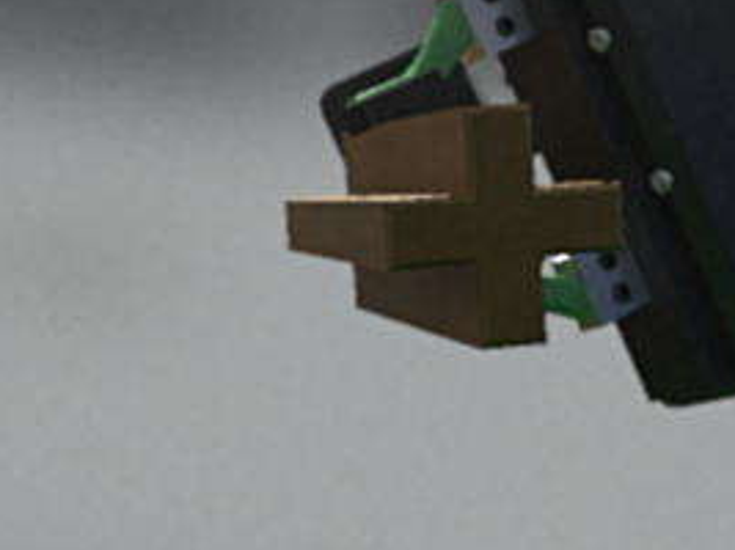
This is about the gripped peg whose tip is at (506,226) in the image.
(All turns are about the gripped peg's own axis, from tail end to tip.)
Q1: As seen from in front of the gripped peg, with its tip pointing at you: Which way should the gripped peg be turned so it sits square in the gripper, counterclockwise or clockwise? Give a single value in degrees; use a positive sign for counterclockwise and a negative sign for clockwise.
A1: 19
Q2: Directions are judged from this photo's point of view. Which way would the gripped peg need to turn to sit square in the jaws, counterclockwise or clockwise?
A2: counterclockwise
